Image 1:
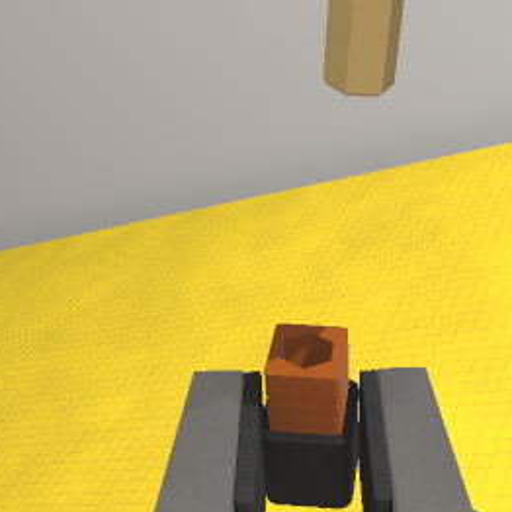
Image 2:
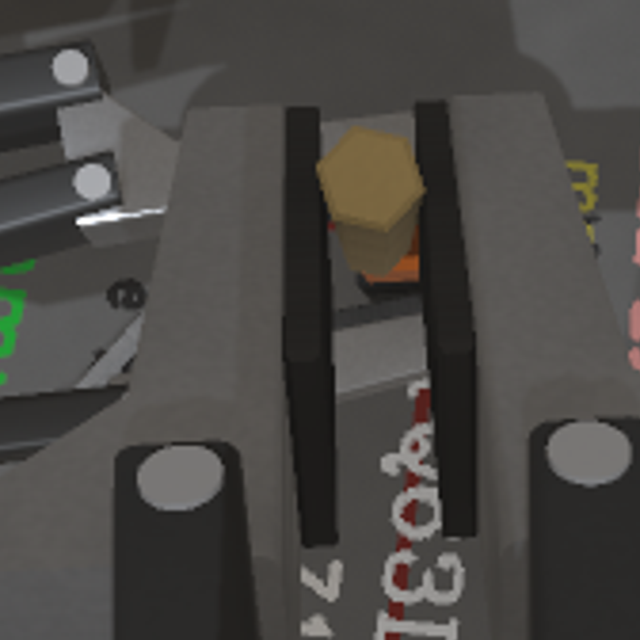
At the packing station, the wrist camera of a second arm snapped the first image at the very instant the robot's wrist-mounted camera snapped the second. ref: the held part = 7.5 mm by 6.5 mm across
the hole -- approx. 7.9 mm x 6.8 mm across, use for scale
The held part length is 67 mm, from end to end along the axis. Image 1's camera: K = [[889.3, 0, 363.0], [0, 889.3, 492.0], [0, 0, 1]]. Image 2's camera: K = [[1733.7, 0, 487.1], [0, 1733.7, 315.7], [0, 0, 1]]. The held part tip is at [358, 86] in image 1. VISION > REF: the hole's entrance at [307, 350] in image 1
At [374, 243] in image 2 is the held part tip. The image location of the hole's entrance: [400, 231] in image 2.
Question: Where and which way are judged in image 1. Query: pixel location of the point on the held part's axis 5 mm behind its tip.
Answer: [363, 34]

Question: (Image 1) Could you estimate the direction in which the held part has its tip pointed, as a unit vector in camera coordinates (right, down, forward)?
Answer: [-0.10, 0.73, 0.67]

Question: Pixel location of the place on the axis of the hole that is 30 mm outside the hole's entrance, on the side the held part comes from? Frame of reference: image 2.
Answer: [377, 188]

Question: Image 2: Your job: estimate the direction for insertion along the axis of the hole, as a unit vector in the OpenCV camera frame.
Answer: [0.03, 0.11, 0.99]

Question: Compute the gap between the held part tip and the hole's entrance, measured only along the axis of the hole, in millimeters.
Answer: 35.2 mm

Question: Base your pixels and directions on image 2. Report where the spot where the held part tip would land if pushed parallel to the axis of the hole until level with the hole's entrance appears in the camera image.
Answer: [401, 285]

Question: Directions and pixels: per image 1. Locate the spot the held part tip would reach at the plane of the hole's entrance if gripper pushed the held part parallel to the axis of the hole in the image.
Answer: [358, 354]

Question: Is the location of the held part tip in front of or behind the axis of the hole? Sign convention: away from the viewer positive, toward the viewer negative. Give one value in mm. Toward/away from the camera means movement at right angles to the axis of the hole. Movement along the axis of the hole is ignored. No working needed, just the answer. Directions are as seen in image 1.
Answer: -1.2

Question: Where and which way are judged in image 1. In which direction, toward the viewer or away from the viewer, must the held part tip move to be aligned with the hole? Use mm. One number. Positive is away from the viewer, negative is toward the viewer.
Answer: 1.2

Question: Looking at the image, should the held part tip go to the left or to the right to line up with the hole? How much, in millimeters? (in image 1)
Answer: Left, 6.8 mm

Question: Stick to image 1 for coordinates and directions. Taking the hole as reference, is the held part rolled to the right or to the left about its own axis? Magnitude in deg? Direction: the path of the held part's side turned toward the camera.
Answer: Left, 16°

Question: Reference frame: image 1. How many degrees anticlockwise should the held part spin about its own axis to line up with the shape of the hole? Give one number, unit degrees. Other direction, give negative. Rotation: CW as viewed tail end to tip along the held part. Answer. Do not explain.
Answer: 16

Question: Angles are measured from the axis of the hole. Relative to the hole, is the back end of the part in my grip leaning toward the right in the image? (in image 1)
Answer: Yes

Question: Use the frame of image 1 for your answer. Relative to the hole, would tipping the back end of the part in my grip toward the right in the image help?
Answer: No
